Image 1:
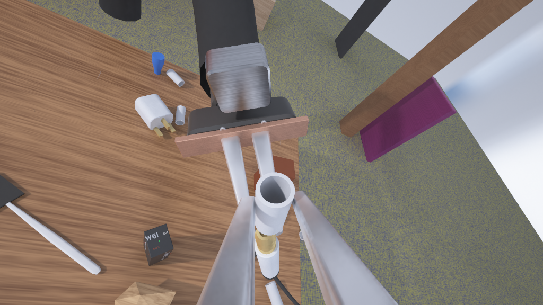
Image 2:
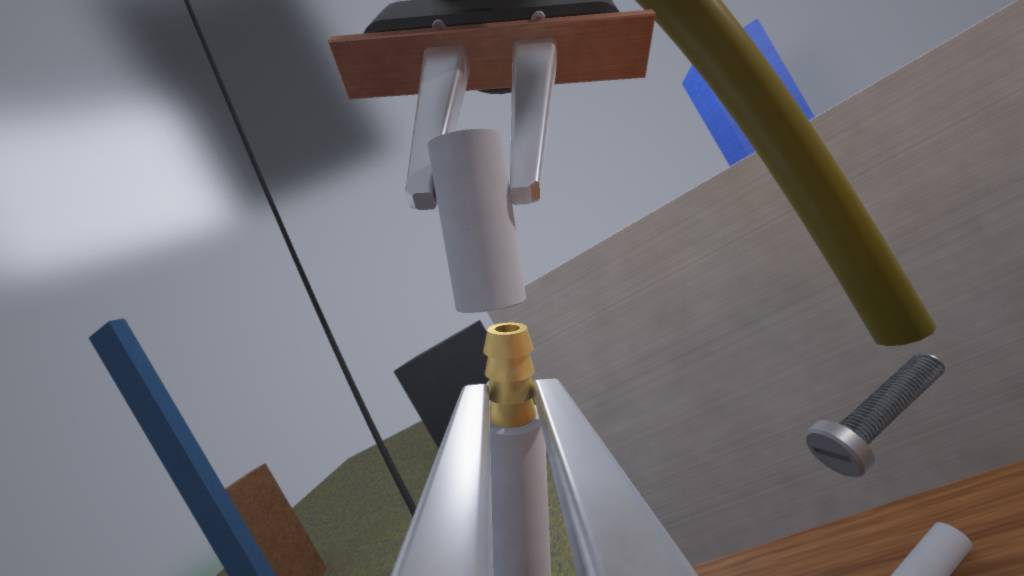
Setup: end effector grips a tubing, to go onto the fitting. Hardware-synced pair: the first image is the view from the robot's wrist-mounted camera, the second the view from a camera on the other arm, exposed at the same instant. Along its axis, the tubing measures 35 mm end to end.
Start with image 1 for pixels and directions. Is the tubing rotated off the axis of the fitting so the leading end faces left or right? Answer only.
Left

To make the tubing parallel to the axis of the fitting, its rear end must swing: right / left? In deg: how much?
Left, 6°

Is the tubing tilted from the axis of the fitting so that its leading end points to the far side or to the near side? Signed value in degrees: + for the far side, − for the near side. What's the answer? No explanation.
+4

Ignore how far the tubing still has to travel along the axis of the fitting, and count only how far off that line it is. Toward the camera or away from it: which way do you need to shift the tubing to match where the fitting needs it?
Toward
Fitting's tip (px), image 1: [264, 231]
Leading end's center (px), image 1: [269, 220]
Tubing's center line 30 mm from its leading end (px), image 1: [274, 194]
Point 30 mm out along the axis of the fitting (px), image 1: [261, 206]
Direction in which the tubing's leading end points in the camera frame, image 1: [-0.08, 0.60, 0.79]
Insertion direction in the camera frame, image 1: [0.03, 0.64, 0.76]
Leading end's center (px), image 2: [491, 304]
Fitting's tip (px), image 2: [507, 328]
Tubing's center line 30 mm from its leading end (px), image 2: [468, 163]
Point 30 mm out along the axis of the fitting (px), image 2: [499, 193]
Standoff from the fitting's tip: 6.5 mm
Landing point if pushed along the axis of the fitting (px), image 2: [493, 333]
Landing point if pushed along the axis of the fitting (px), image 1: [269, 225]
